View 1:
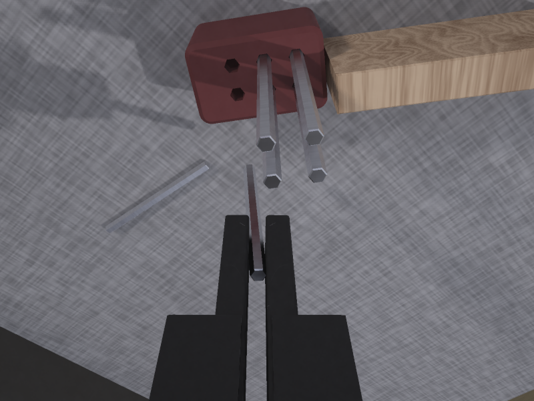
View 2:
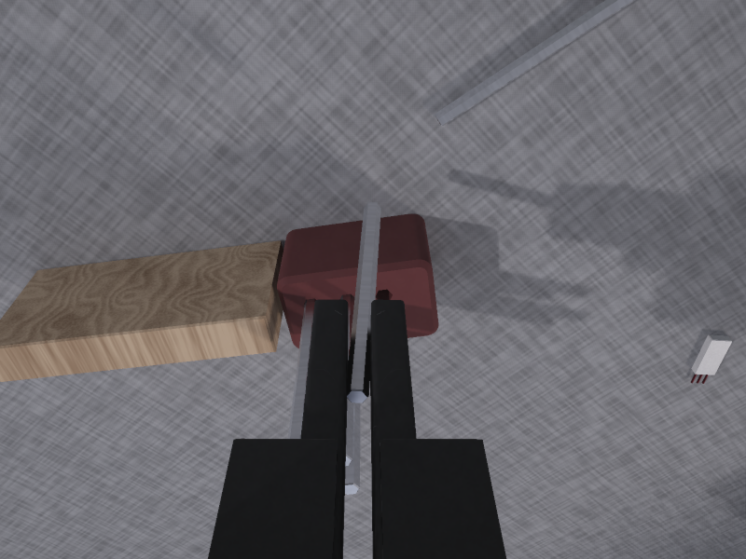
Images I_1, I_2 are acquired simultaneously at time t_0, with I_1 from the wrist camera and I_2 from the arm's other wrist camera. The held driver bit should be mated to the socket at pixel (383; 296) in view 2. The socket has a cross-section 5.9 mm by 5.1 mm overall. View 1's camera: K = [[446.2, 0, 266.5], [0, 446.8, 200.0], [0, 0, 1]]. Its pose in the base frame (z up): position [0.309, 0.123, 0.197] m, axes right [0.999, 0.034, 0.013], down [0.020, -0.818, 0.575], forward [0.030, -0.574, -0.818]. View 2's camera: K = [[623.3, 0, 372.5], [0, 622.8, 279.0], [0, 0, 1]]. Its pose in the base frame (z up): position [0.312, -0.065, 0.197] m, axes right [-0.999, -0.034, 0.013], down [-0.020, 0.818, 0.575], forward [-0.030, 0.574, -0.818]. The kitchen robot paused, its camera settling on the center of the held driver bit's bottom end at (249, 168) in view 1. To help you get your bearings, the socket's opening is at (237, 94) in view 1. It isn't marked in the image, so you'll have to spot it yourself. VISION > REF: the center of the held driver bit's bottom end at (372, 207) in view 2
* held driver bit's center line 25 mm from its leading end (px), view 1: (251, 197)
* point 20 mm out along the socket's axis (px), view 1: (235, 116)
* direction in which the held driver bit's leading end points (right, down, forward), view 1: [-0.07, -0.49, 0.87]
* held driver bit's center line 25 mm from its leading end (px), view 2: (368, 259)
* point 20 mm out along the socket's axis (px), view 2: (385, 335)
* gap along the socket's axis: 0.4 mm
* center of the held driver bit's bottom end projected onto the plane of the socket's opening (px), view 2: (372, 206)
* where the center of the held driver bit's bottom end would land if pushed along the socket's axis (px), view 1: (249, 168)

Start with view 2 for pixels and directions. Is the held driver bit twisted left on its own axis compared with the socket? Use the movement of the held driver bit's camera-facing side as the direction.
no

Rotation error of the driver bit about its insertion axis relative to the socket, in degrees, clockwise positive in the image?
+9

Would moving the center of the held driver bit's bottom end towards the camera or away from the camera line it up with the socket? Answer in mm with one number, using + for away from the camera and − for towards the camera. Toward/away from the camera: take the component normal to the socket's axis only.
33.3

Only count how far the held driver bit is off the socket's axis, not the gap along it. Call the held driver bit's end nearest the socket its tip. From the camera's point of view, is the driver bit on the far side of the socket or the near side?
The near side

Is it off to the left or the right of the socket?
left

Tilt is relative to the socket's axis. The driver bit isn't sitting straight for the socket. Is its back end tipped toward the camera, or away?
Away

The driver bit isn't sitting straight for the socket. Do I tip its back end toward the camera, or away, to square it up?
Toward

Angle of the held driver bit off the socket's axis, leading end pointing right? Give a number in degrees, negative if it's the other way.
4

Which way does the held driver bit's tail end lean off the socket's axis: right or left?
left

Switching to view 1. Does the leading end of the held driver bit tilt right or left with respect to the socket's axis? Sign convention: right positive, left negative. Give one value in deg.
-3

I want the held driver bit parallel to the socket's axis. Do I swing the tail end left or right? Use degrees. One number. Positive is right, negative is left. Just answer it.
-3

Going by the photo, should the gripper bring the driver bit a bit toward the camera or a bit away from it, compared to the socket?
A bit toward the camera, 32.8 mm.

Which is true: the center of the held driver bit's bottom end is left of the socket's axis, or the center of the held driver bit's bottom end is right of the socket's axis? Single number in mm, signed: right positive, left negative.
6.6

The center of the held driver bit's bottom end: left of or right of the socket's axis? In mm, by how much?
6.6 mm right
